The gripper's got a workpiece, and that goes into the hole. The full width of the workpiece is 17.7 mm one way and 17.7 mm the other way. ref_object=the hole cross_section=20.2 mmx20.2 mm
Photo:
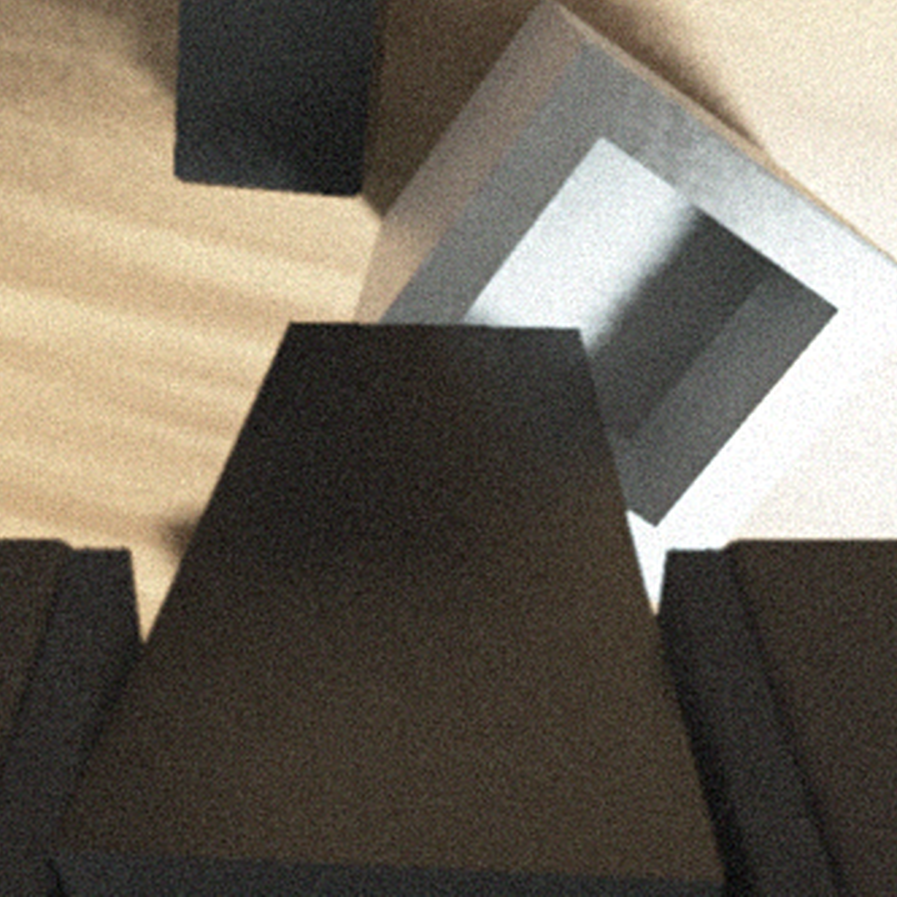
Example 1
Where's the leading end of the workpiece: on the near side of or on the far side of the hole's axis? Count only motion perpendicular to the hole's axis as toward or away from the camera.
far side

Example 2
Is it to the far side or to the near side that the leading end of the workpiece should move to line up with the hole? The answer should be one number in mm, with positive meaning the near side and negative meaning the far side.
2.8

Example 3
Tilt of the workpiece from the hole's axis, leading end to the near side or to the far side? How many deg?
0.0 degrees

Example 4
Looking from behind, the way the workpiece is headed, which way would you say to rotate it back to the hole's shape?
Clockwise.
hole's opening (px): [629, 340]
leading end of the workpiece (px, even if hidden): [432, 453]
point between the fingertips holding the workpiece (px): [396, 767]
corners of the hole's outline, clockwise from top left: [601, 136], [842, 309], [655, 529], [423, 370]
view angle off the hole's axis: 19.5 degrees
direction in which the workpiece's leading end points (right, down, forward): [0.06, -0.25, 0.97]
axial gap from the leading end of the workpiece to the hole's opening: 8.8 mm
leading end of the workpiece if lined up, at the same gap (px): [646, 385]
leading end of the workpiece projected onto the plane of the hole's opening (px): [435, 402]
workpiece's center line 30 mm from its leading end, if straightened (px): [410, 744]
